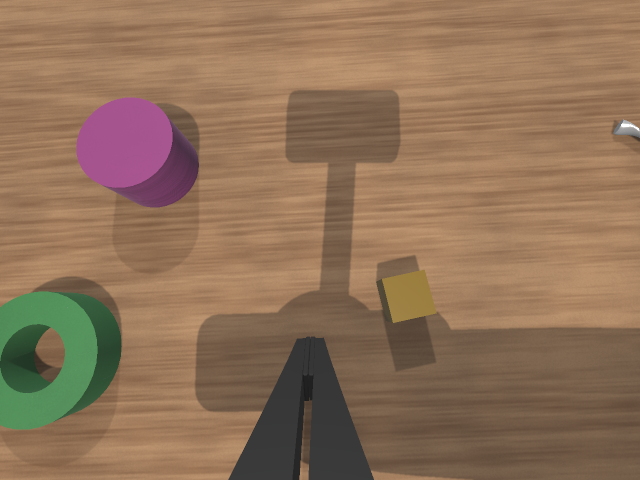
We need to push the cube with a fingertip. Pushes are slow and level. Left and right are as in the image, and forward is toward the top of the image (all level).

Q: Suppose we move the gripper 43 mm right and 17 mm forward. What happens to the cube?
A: It slides, and turns counterclockwise by about 20° (seen from above).
